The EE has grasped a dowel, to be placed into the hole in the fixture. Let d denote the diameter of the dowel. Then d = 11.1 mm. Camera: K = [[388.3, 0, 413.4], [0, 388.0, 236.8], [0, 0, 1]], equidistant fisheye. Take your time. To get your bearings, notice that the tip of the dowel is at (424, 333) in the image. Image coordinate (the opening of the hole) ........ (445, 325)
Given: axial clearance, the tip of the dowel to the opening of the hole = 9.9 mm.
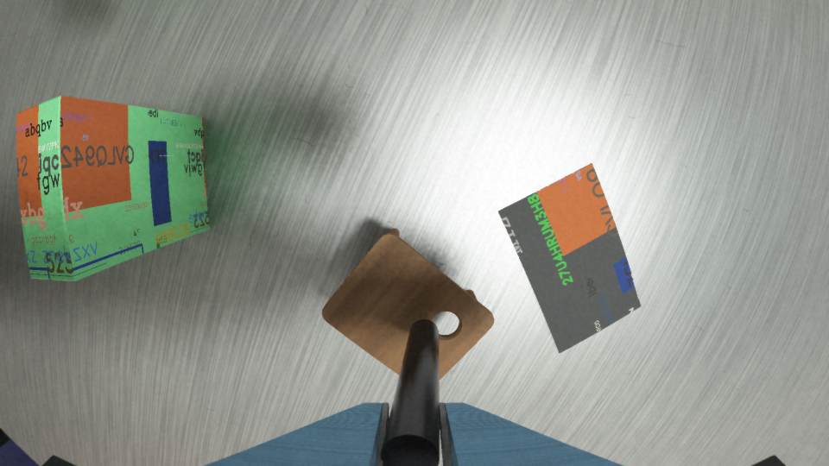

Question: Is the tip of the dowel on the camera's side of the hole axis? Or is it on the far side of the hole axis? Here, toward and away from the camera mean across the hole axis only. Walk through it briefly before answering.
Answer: Leading end at (424, 333), hole at (445, 325)
Gap along the axis ≈ 9.9 mm
Pushed straight in, it lands at (423, 322)
Its miss has a component of 5.3 px towards the camera
Scale that way ≈ 2.24 px/mm
Offset = 5.3 / 2.24 = 2.4 mm
Final answer: camera's side
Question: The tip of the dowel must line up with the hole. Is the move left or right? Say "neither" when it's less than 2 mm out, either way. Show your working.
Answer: Leading end at (424, 333), hole at (445, 325)
Gap along the axis ≈ 9.9 mm
Pushed straight in, it lands at (423, 322)
Its miss has a component of 21.6 px left
Scale that way ≈ 2.47 px/mm
Offset = 21.6 / 2.47 = 8.7 mm
Final answer: right
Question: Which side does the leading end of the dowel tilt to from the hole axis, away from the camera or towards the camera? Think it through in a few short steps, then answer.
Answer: If it were straight, the dowel would be seen about 25° from end-on
It's seen about 18° from end-on
Its back end leans 25 - 18 = 7° towards the camera, so its leading end points away from the camera
Final answer: away
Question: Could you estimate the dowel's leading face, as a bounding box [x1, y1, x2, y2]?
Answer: [409, 319, 438, 346]
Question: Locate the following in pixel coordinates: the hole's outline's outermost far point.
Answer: (447, 337)
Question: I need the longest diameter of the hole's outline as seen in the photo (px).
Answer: 28
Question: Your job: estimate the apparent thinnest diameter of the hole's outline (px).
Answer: 25
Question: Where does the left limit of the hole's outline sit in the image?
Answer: (431, 327)
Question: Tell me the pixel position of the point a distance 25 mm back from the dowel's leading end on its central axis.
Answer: (421, 356)
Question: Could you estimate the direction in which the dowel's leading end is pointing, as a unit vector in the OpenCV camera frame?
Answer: [0.06, -0.06, 1.00]
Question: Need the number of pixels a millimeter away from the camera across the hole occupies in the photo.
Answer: 2.2
